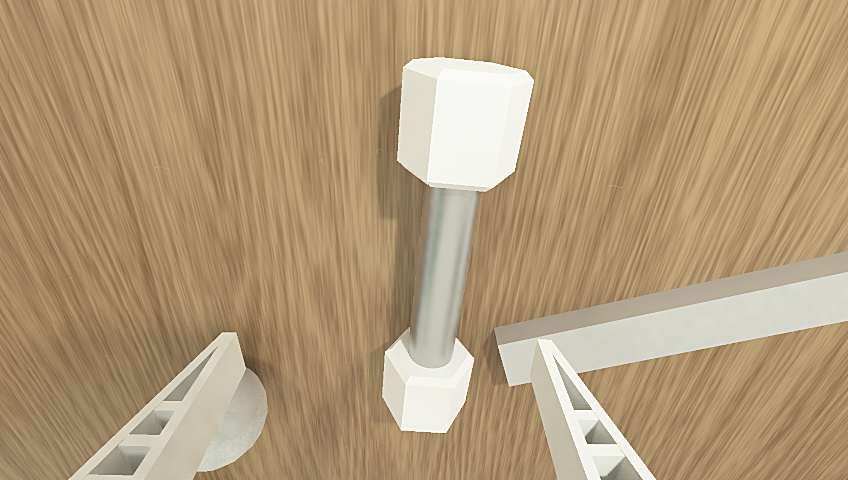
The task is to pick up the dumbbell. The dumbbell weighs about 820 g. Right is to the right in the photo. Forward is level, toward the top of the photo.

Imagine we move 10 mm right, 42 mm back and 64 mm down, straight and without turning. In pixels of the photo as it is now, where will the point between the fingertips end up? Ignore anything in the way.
[427, 315]

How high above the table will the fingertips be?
47 mm

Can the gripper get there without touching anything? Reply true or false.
true
